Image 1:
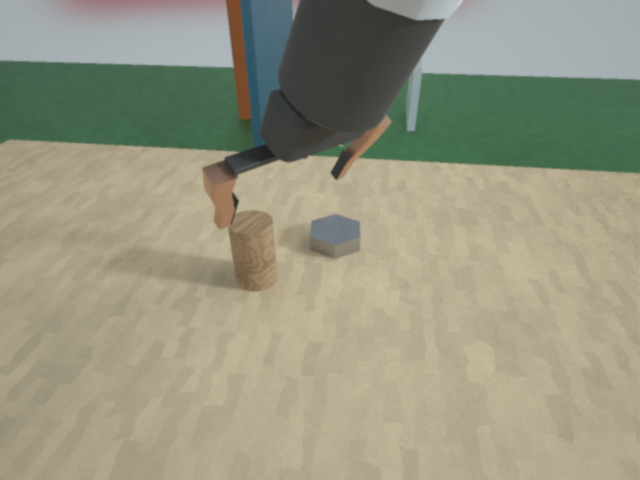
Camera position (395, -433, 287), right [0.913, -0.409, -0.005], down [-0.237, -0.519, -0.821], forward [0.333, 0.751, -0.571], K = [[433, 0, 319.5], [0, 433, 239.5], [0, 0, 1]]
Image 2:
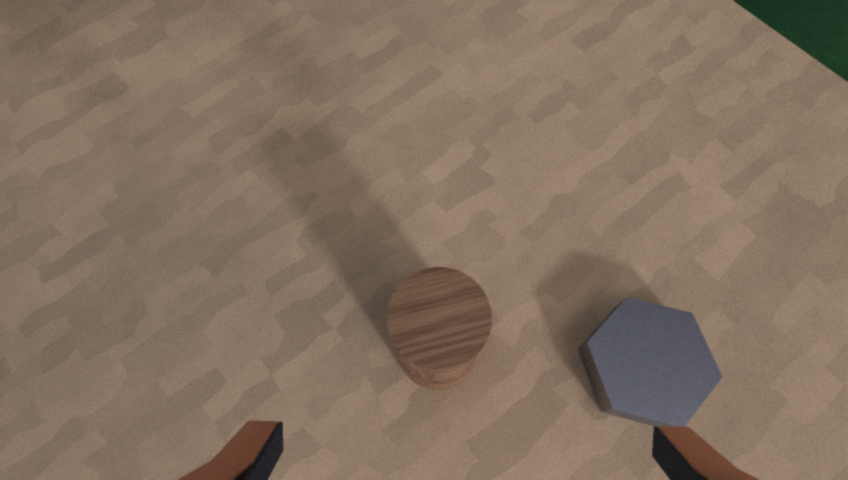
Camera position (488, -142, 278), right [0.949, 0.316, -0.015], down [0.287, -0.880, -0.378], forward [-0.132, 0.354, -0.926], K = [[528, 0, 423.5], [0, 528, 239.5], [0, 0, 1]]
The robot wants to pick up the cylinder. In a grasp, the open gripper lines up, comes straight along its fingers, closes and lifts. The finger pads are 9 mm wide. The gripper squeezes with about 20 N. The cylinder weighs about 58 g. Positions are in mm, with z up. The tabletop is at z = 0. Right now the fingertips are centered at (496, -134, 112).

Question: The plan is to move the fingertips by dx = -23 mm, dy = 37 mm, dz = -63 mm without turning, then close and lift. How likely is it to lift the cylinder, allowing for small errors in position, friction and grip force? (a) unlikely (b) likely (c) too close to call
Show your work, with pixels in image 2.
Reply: Open fingertips: (307, 336) and (556, 338)
Their height above the table: 49 mm
Way in: clear.
The fingers overlap it by 25 mm from their tips.
Width at the pads: 42 mm
Once gripped, the pads press on it head-on.
Weight: about 58 g
Center of mass: (438, 334)
The pads can hold that.
Answer: b
